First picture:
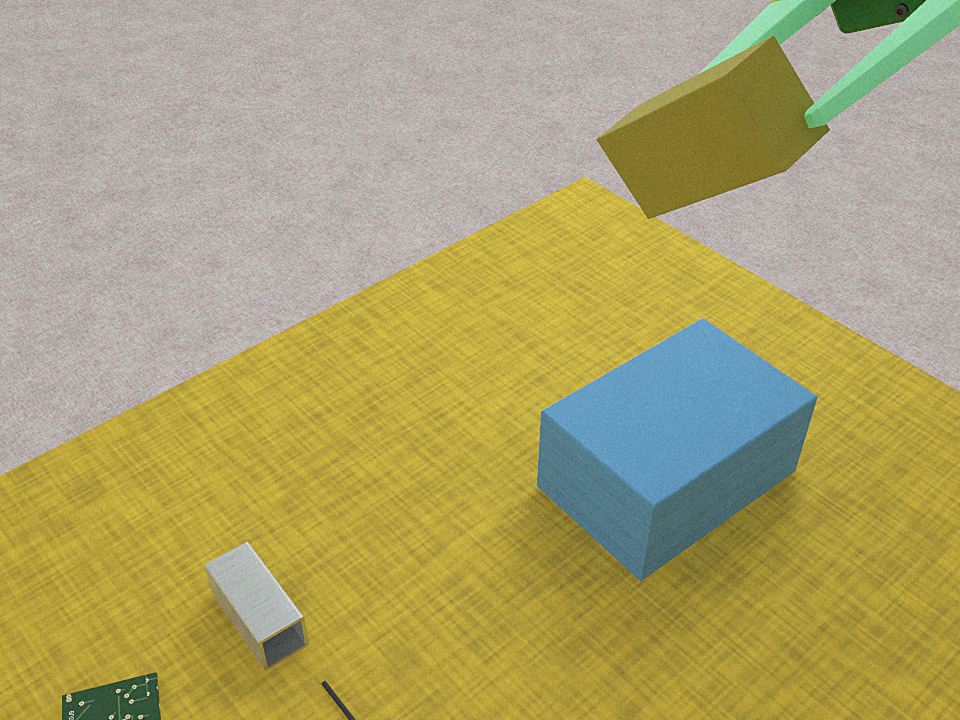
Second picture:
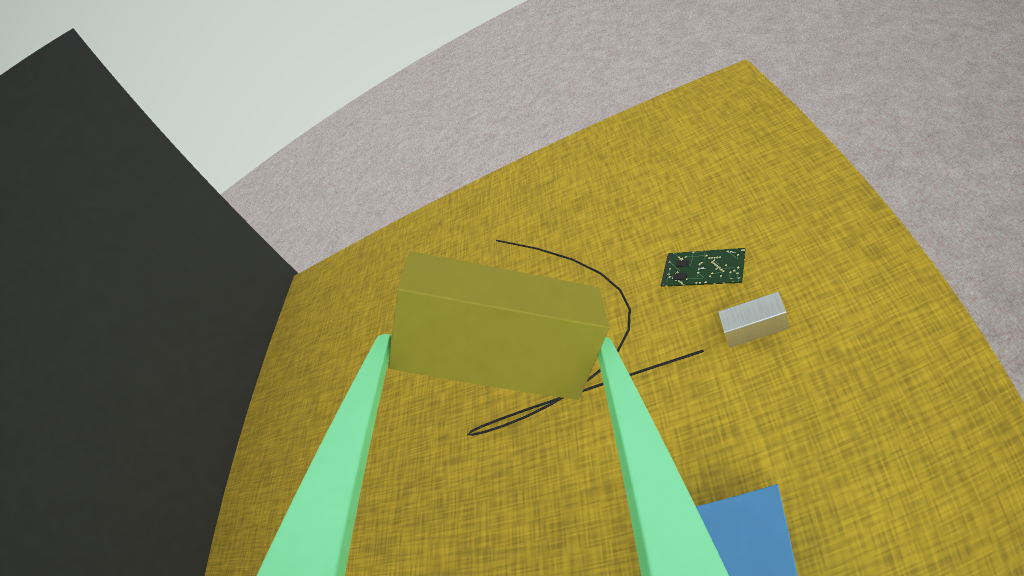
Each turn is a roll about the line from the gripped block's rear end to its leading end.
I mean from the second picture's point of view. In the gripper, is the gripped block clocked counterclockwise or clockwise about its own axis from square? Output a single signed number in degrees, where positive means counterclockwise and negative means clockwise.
-12

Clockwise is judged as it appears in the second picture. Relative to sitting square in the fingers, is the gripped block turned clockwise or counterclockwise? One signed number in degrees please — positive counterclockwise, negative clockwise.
-12
